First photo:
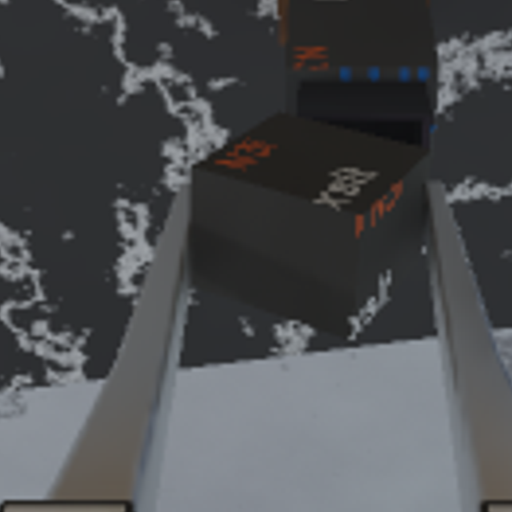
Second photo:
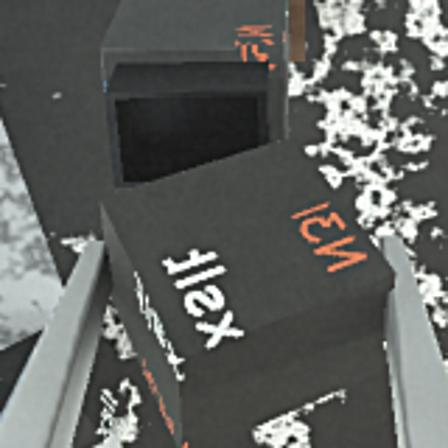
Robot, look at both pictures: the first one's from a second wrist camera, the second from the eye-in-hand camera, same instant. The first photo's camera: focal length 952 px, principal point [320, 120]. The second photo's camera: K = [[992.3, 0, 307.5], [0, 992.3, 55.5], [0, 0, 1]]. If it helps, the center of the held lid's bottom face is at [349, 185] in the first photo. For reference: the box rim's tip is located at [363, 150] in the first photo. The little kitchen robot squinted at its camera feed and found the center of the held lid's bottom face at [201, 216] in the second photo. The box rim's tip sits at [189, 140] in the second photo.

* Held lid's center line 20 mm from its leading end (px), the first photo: [302, 224]
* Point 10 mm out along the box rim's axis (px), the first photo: [365, 179]
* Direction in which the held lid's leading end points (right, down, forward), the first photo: [0.45, -0.31, 0.84]
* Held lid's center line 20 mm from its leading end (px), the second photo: [253, 304]
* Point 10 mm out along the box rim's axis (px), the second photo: [183, 168]
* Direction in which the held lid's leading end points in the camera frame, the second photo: [-0.46, -0.56, 0.68]
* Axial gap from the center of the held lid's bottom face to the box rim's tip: 18 mm
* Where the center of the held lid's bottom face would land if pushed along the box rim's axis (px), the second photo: [210, 163]
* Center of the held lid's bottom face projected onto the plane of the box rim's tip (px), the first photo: [347, 132]

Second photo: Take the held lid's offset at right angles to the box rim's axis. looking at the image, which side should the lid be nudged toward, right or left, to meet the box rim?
left

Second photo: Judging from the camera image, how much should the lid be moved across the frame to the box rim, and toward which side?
5 mm toward the left

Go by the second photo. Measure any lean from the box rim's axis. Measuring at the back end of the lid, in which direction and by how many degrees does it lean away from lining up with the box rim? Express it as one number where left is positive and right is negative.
-30°

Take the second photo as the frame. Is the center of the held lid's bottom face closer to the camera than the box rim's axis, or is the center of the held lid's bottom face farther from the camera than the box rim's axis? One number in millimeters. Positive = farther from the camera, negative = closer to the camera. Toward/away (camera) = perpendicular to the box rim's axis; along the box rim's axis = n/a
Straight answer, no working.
4

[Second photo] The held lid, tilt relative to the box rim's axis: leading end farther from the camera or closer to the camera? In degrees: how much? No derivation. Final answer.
9° closer

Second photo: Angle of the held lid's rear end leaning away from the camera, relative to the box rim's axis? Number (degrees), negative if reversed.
9

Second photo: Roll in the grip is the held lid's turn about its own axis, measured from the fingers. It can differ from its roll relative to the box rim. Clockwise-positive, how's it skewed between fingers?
+4°

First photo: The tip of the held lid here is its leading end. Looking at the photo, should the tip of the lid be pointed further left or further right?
It should be pointed further left.
